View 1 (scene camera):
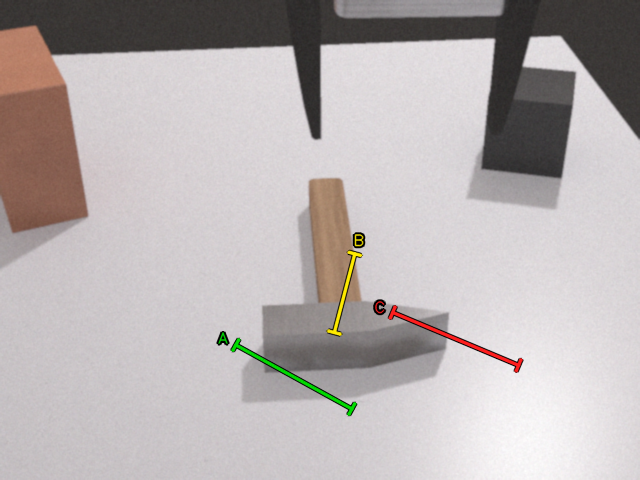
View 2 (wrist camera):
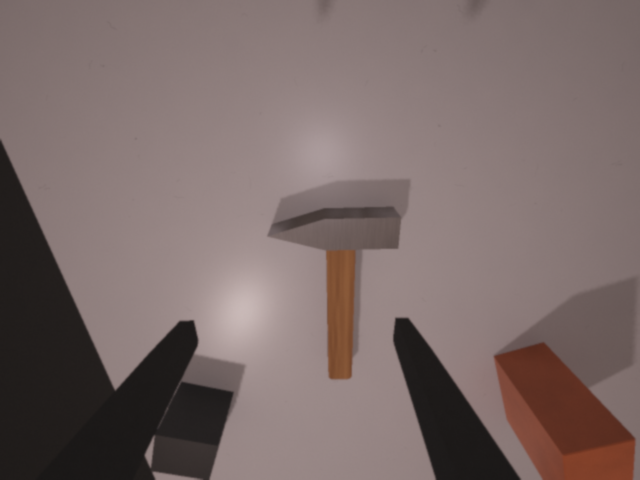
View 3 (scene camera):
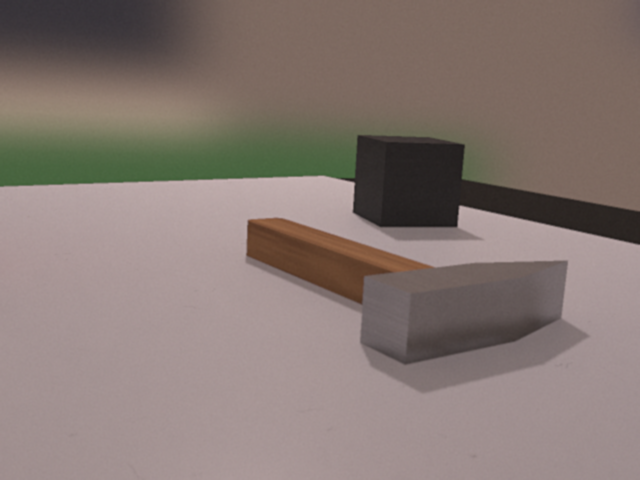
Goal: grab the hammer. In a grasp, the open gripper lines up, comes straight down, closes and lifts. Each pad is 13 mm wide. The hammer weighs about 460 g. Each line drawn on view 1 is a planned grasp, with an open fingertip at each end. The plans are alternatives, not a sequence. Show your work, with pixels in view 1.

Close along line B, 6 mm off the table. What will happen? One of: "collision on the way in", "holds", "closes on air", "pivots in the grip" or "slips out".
Open fingertips: [334, 332] and [354, 253]
Way in: a finger hits the hammer at [325, 303].
Answer: collision on the way in

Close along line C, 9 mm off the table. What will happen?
Open fingertips: [392, 312] and [518, 365]
Way in: clear.
The fingers overlap it by 17 mm from their tips.
They meet a corner or a slope.
That's too steep for friction to hold.
Answer: It slips out as the fingers close.
